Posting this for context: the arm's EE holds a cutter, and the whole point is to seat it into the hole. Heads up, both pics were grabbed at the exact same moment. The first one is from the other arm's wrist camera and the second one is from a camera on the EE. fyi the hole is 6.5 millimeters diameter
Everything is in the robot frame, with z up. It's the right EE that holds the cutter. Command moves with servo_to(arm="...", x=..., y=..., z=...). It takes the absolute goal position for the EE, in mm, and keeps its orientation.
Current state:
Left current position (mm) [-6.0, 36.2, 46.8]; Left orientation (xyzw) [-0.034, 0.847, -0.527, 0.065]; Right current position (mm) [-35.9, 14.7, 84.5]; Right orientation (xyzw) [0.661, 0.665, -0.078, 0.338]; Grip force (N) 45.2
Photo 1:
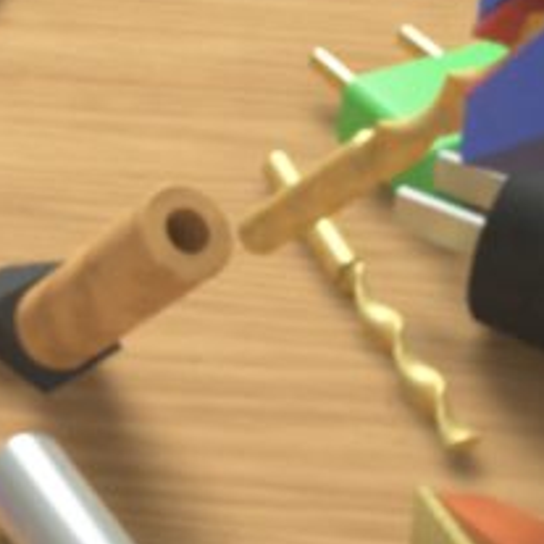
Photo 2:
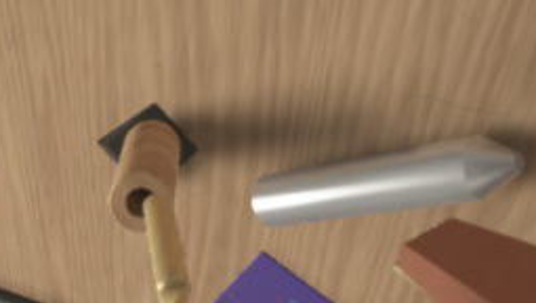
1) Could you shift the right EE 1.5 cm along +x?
servo_to(arm="right", x=-20.9, y=14.7, z=84.5)
